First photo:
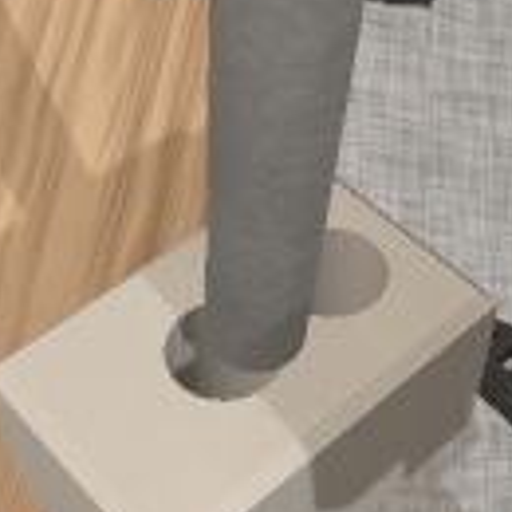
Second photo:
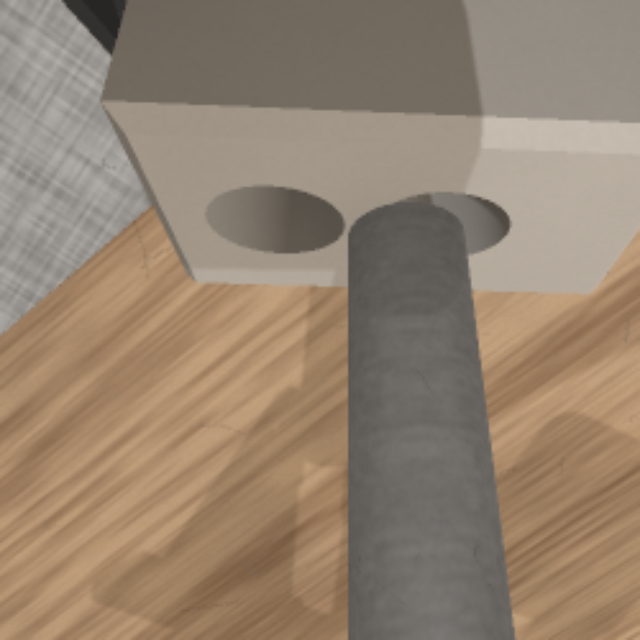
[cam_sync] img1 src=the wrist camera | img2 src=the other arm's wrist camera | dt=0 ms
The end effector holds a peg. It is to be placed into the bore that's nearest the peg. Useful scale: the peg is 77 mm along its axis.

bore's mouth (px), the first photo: (225, 348)
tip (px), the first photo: (256, 326)
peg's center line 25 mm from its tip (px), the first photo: (265, 229)
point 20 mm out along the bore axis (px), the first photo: (219, 258)
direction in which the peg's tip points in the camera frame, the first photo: [-0.08, 0.55, 0.83]
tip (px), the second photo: (406, 238)
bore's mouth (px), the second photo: (442, 228)
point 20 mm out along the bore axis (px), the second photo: (445, 382)
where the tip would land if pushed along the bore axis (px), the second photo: (406, 221)
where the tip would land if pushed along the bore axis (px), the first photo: (256, 336)
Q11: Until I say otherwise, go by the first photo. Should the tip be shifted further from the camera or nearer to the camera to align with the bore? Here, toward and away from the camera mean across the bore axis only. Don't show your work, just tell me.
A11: nearer
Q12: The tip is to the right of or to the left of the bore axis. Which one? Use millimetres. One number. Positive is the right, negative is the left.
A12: 4.5
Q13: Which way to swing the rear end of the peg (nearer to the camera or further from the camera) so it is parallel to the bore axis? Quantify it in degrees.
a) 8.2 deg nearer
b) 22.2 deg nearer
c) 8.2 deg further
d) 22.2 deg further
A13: c
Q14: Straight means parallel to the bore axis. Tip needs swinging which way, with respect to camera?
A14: Toward the camera.
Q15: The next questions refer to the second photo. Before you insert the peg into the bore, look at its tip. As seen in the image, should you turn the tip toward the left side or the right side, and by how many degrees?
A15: The right side, 3.3 degrees
